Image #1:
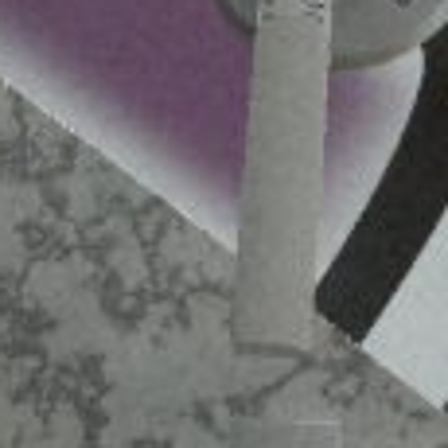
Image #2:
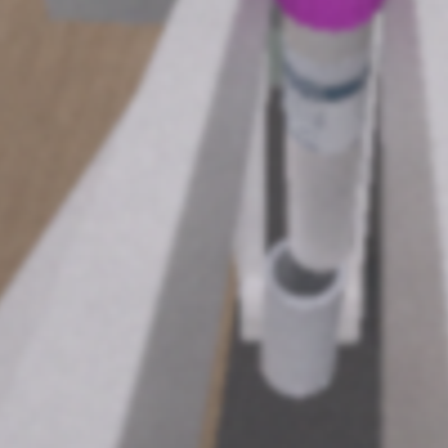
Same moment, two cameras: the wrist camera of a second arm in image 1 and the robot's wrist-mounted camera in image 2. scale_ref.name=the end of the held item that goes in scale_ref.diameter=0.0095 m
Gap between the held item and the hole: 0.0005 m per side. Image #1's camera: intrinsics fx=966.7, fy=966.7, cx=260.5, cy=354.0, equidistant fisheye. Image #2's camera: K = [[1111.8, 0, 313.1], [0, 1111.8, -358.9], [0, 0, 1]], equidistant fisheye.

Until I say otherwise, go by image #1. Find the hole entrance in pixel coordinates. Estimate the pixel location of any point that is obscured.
(284, 420)
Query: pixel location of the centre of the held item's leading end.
(269, 350)
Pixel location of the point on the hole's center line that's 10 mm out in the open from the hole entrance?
(287, 334)
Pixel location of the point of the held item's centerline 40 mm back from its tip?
(292, 46)
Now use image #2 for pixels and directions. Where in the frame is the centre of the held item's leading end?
(321, 244)
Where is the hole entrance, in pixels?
(305, 269)
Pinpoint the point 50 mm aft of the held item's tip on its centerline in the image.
(327, 86)
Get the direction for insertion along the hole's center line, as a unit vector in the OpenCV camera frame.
[-0.04, 0.86, 0.50]
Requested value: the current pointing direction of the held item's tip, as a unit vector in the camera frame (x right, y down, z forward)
[-0.01, 0.80, 0.61]
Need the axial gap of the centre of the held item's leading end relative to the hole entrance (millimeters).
8.0 mm
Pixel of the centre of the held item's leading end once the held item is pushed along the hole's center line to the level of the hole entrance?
(318, 268)
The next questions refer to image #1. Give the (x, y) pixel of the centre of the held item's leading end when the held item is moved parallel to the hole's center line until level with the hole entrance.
(266, 419)
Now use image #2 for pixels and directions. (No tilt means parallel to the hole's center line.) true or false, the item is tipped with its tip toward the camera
false
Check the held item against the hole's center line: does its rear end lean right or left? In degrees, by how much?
Left, 1 deg
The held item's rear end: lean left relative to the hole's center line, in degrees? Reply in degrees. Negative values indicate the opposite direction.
1
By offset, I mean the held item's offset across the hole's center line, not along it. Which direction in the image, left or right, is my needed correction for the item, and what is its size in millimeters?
Left, 2.0 mm
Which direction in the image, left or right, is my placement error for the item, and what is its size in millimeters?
Right, 2.0 mm
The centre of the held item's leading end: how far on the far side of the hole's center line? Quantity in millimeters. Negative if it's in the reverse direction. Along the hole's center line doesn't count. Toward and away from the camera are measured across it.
0.5
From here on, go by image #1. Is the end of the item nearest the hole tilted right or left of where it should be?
left
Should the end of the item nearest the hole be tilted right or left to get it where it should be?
right
